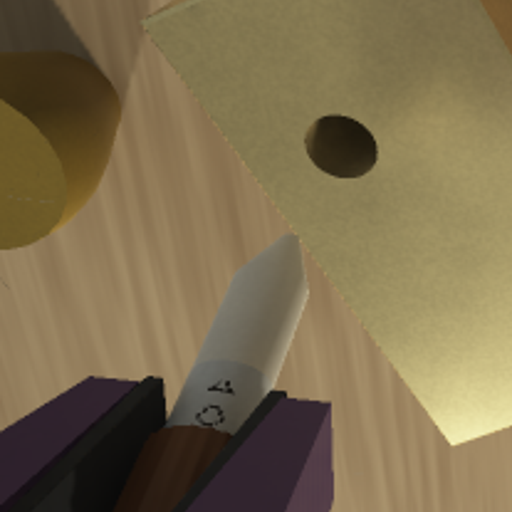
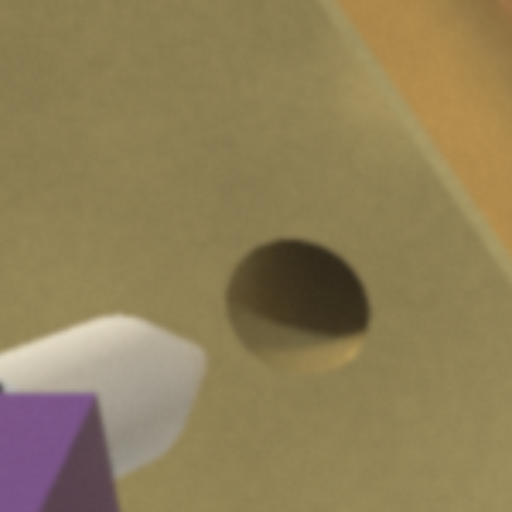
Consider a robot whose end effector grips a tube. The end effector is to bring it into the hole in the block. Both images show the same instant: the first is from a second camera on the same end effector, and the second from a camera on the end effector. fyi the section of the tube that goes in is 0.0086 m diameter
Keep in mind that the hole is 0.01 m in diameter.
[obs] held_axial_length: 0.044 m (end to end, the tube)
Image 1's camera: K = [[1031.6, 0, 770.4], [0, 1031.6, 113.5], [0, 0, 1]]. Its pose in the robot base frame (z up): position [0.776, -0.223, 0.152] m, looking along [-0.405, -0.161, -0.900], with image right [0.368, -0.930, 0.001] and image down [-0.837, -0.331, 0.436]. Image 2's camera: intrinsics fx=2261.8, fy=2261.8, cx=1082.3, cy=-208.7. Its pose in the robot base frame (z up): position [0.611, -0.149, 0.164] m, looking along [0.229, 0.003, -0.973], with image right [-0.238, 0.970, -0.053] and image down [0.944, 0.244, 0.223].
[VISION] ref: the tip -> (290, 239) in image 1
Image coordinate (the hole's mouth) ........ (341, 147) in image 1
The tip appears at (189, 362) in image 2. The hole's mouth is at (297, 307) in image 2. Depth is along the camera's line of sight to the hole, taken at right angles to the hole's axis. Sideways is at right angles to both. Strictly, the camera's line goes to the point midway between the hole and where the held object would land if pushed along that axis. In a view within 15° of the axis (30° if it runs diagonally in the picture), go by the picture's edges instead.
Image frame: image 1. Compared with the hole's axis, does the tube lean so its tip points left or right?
Left

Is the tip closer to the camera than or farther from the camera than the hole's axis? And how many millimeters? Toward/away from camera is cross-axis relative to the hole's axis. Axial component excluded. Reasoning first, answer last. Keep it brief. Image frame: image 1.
Image 1: tip at (290, 239), hole at (341, 147)
Image 2: tip at (189, 362), hole at (297, 307)
Let g be the gap along the axis, d the offset away from image 1's camera, and s the offset to the right in image 1
s ≈ 2.1 mm
In image 1 it looks 12.7 mm out along the axis: 0.58 g + 0.82 d - 0.01 s = 12.7
In image 2 it looks 6.2 mm out along the axis: 0.55 g - 0.83 d + 0.12 s = 6.2
Solving: g = 16.6 mm, d = 3.8 mm
Answer: Farther, 3.8 mm

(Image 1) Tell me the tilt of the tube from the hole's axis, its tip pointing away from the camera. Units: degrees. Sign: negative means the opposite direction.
-10
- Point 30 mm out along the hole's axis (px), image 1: (241, 271)
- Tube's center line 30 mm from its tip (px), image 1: (202, 453)
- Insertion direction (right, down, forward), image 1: [0.00, -0.44, 0.90]
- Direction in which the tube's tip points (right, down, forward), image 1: [-0.04, -0.65, 0.76]
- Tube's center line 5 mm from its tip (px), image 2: (145, 381)
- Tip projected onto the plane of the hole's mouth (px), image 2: (297, 246)
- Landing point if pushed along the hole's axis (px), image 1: (340, 174)
